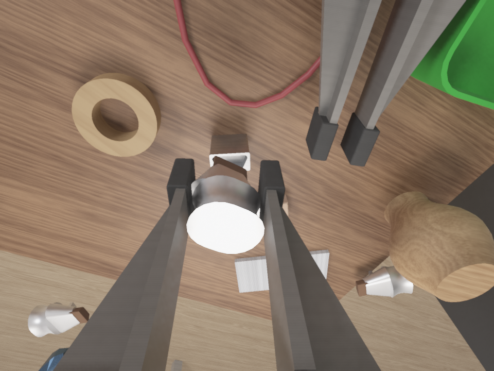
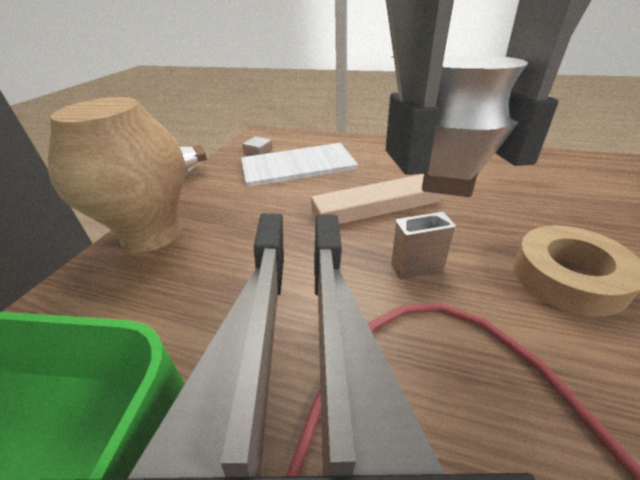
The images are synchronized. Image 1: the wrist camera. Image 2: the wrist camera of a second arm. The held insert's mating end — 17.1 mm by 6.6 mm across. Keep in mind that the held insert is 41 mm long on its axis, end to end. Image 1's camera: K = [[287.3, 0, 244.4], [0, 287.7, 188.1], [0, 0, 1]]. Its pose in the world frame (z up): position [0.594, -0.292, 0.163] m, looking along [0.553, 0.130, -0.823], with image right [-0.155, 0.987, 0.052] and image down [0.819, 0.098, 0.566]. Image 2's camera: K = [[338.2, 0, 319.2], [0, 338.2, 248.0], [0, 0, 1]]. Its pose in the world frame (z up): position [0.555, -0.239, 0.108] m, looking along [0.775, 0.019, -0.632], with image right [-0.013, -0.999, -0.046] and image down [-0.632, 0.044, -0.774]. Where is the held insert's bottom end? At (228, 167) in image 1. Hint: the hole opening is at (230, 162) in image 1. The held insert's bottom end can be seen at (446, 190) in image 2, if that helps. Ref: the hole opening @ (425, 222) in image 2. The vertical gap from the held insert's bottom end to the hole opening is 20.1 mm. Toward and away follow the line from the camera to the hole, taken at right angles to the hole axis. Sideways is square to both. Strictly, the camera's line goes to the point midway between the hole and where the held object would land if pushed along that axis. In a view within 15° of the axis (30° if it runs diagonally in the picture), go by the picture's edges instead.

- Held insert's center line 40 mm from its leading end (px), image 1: (225, 227)
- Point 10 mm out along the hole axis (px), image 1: (230, 172)
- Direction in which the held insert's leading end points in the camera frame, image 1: [-0.03, -0.61, 0.79]
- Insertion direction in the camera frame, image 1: [-0.05, -0.57, 0.82]
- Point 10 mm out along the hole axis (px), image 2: (429, 202)
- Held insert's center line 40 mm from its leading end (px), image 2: (472, 65)
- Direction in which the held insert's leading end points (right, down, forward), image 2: [0.03, 0.81, 0.59]
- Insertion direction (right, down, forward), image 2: [0.05, 0.77, 0.63]
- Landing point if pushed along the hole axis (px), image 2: (436, 235)
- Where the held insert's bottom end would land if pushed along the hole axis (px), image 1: (228, 148)
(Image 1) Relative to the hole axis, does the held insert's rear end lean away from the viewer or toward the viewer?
Away
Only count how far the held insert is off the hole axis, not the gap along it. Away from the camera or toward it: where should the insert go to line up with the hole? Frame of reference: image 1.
Away from it
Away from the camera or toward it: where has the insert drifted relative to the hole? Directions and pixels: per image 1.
Toward it
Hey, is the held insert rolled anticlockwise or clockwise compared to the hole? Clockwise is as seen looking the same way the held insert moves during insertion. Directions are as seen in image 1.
Clockwise
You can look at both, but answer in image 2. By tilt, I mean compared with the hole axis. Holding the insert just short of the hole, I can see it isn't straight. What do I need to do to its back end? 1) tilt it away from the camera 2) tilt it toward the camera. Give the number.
2
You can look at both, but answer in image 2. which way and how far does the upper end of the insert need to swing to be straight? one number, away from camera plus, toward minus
-3°
